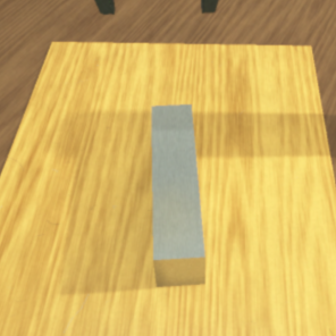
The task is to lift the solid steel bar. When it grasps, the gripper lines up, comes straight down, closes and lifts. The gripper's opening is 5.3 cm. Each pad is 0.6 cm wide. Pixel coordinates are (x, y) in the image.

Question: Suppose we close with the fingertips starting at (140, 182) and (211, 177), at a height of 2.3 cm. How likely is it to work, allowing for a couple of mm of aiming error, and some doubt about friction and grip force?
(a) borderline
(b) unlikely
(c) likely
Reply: c
